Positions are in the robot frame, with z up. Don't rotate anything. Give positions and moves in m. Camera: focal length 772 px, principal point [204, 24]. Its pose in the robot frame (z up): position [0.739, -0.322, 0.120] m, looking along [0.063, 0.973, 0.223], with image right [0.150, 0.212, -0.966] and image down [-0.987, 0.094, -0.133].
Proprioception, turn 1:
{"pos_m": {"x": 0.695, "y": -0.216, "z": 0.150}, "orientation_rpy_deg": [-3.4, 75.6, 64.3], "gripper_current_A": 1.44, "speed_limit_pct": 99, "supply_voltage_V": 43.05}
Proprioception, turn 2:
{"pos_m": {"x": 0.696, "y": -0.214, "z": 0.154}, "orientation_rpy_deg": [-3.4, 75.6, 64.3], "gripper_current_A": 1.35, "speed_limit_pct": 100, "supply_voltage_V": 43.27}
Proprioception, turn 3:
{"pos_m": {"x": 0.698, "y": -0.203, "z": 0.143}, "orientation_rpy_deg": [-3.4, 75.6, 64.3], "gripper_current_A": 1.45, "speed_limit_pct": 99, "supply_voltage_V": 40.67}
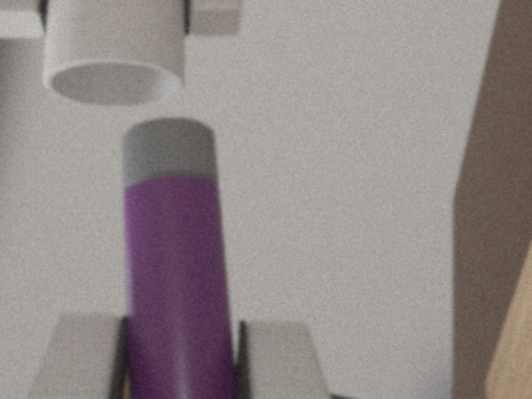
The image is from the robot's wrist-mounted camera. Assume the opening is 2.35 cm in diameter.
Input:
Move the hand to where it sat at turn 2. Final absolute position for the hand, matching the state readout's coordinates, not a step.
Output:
{"x": 0.696, "y": -0.214, "z": 0.154}
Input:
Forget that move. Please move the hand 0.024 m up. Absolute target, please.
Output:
{"x": 0.698, "y": -0.203, "z": 0.167}
